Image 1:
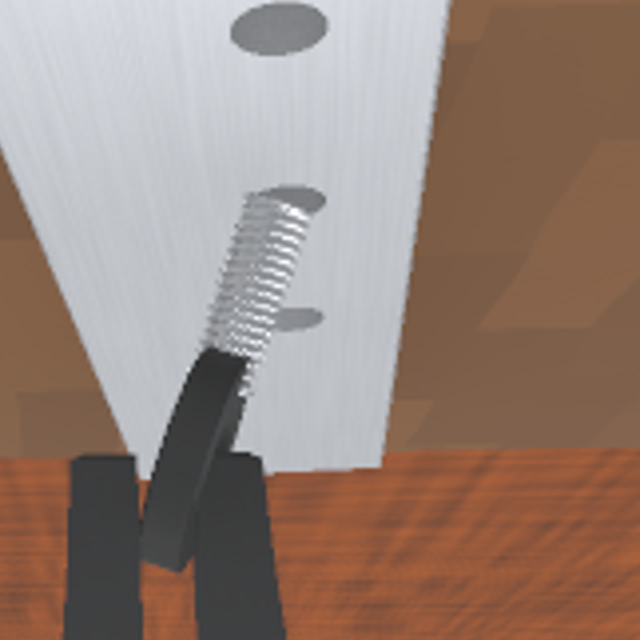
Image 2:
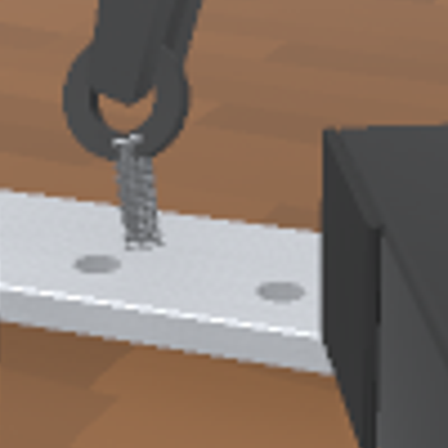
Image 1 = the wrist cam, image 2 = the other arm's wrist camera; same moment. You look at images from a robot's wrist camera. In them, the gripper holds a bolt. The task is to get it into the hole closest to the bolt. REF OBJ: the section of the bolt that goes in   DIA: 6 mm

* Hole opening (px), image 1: (286, 203)
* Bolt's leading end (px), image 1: (279, 204)
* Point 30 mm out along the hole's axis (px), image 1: (304, 548)
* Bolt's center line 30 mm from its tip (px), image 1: (161, 559)
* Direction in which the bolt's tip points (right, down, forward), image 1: [0.31, -0.95, -0.05]
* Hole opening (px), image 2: (96, 264)
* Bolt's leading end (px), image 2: (144, 247)
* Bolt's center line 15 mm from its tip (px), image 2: (131, 142)
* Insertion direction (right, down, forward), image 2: [0.02, 0.96, 0.29]
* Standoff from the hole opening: 3.3 mm
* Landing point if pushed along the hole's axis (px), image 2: (144, 269)
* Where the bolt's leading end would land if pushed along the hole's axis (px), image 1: (277, 166)
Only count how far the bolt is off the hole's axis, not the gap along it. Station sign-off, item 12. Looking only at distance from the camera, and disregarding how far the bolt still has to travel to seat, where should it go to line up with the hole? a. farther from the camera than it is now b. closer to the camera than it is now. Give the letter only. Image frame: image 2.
a
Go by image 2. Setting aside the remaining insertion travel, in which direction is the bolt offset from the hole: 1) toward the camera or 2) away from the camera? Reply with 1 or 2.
1
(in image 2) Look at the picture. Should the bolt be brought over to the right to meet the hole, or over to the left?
left
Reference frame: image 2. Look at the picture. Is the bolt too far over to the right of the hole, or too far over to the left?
right
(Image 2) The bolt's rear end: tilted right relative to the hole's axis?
No
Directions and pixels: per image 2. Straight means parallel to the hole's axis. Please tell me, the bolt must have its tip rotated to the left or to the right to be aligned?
To the left.
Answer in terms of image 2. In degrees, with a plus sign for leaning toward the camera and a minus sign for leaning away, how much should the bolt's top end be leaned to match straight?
+26°
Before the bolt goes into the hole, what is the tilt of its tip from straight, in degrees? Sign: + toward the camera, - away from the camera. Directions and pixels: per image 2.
+26°
